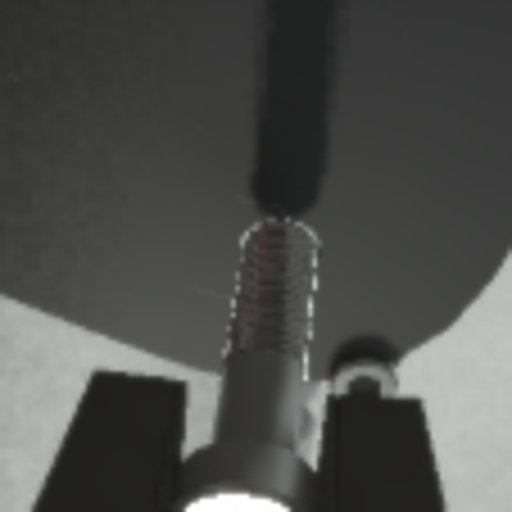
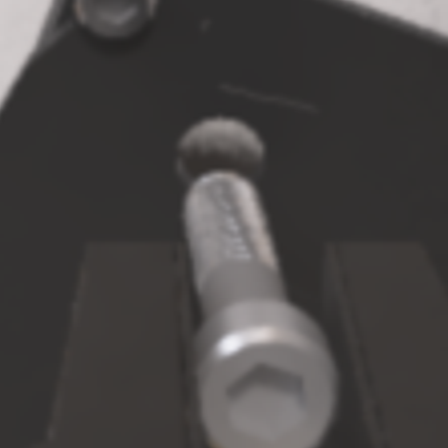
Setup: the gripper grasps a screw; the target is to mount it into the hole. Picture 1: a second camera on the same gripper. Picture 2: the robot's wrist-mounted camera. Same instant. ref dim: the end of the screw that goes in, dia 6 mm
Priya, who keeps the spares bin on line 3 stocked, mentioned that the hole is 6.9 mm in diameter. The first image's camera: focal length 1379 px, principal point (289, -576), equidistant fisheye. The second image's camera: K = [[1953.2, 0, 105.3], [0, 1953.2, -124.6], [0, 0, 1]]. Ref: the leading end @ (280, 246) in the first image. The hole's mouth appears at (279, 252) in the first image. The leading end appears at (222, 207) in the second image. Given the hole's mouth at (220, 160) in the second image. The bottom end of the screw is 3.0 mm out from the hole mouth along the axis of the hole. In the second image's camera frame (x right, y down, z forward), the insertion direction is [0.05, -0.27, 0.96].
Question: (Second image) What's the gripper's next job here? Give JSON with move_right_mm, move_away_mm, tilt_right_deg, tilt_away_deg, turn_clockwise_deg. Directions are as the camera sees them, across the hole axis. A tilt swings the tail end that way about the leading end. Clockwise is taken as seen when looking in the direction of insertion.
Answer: {"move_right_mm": 0.0, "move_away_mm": -2.6, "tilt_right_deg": -4, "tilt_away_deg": 4, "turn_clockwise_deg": 0}

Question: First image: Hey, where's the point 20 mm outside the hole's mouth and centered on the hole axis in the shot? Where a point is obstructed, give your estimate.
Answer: (280, 398)

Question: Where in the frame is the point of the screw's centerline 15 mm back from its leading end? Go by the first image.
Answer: (265, 364)

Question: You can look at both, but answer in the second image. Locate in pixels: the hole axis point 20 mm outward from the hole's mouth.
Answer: (223, 279)

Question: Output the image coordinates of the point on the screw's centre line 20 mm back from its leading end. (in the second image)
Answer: (247, 316)

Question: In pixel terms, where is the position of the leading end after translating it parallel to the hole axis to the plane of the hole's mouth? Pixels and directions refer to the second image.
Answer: (221, 191)

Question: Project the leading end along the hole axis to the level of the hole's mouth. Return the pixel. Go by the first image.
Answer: (280, 227)
